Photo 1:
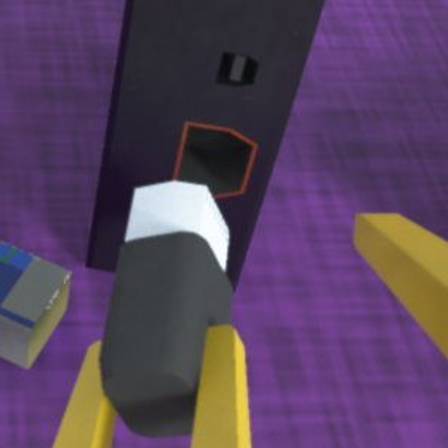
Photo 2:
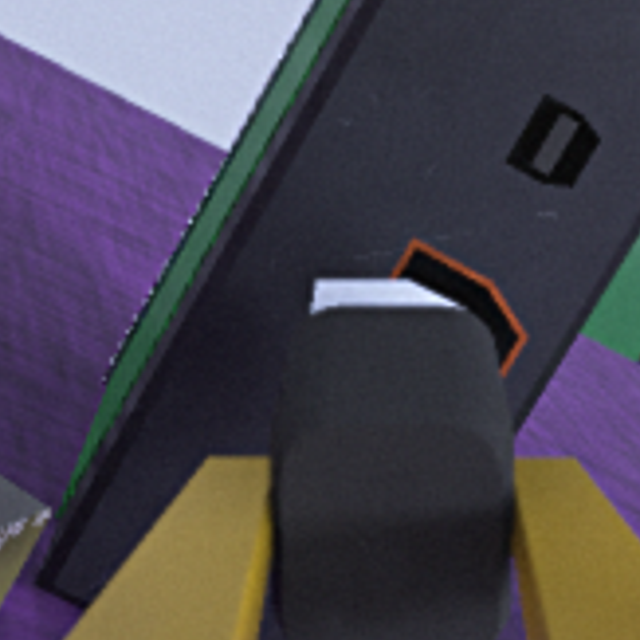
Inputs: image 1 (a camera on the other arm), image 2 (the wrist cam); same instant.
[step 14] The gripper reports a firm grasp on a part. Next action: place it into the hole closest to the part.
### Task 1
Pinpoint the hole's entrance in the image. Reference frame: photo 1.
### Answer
(213, 163)
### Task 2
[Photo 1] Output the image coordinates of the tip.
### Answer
(185, 214)
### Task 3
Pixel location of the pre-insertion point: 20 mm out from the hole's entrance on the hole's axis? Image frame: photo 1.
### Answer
(209, 226)
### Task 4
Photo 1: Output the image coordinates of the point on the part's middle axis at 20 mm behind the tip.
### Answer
(174, 284)
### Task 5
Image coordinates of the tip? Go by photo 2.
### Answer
(391, 378)
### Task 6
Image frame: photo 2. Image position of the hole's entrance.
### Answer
(427, 360)
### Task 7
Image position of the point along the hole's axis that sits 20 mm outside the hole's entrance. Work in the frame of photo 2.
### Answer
(439, 410)
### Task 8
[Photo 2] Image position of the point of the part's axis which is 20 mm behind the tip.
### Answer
(391, 436)
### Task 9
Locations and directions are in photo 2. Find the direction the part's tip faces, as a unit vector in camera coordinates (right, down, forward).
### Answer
[0.00, -0.26, 0.97]
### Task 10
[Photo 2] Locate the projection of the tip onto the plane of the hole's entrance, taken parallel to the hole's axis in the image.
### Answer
(385, 336)
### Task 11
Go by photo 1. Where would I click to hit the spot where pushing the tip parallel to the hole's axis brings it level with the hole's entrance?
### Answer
(190, 159)
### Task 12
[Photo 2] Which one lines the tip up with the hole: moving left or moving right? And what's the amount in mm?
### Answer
4.7 mm right
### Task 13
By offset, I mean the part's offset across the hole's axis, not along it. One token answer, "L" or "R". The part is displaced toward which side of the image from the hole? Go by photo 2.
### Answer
L
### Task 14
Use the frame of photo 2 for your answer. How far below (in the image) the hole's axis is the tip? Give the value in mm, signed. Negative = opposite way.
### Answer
-2.7
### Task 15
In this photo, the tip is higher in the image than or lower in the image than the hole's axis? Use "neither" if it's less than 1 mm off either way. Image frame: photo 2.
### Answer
higher
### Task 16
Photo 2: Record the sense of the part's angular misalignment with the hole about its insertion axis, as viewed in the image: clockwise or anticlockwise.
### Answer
anticlockwise
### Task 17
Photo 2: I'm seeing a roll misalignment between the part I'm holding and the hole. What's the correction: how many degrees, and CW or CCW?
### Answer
30° CW
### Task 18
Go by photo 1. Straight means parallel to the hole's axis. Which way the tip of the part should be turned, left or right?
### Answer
It should be turned to the left.
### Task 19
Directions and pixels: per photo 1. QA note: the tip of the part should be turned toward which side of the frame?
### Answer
Left
